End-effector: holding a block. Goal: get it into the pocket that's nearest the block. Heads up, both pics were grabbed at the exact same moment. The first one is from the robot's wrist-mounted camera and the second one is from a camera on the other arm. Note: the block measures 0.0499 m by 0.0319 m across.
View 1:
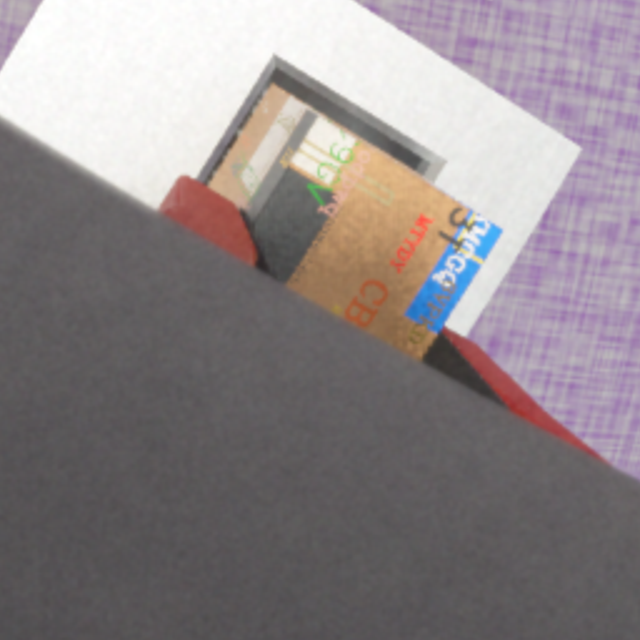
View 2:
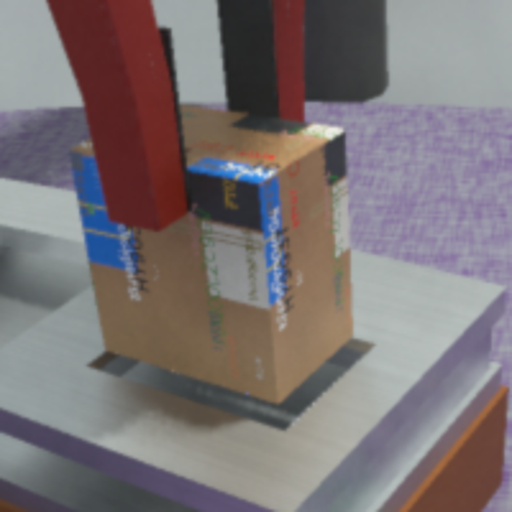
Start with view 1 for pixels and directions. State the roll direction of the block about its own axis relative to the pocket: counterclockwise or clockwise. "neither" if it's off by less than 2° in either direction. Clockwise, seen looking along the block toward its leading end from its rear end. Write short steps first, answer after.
Across its leading end, its midline runs from (202, 352) to (343, 130)
Matched to the pocket, that would run from (202, 352) to (343, 130)
So it's rolled about 0°
Answer: neither
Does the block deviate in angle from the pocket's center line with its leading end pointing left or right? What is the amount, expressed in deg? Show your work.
Leading end at (272, 243)
30 mm back along its center line: (295, 285)
If it were straight, that would be at (295, 285)
The difference has a component of 0.0 px left
At about 6.25 px/mm, that's 0.0 / 6.25 = 0.0 mm
Its rear end leans asin(0.0 / 30) = 0° that way
Answer: 0°
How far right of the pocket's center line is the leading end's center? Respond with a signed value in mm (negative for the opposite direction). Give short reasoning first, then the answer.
Leading end at (272, 243), pocket at (280, 238)
Gap along the axis ≈ 2.0 mm
Pushed straight in, it lands at (271, 240)
Its miss has a component of 9.0 px left
Scale that way ≈ 5.34 px/mm
Offset = 9.0 / 5.34 = 1.7 mm
Answer: -1.7
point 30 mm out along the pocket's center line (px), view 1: (304, 280)
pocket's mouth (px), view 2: (229, 354)
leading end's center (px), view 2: (227, 343)
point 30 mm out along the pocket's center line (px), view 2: (216, 241)
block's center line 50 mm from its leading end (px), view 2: (205, 147)
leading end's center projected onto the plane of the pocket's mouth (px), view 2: (228, 350)
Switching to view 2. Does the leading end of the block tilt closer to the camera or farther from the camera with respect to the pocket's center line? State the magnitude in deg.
0°
